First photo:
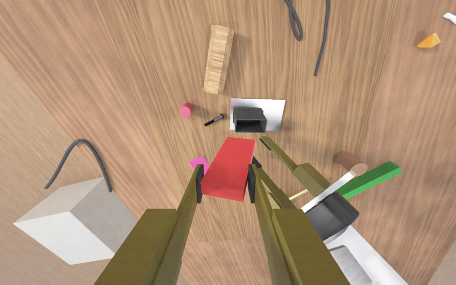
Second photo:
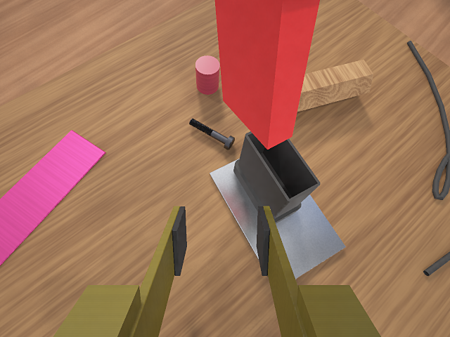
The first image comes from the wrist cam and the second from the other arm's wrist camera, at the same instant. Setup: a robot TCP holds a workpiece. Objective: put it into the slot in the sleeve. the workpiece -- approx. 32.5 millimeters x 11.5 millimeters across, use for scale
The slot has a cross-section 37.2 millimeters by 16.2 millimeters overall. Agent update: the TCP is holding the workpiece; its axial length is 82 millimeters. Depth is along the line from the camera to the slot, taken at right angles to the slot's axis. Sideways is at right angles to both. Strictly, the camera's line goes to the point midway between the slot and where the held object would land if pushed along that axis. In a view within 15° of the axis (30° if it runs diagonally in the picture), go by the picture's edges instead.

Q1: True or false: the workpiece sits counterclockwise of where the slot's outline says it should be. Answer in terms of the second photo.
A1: True.
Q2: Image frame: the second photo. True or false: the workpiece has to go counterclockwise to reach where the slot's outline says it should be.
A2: False.
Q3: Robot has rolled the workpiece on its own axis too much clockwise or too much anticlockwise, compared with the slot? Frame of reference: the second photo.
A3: anticlockwise
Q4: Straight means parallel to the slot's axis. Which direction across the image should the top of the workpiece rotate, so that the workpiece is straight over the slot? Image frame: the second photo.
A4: Right
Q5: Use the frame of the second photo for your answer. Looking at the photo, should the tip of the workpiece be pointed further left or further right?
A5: It should be pointed further left.
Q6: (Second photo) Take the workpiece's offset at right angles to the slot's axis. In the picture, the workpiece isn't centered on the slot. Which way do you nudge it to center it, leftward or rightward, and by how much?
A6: Rightward, 17.4 mm
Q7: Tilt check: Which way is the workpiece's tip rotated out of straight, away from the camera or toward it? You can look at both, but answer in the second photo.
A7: The tip is rotated 9° toward the camera.
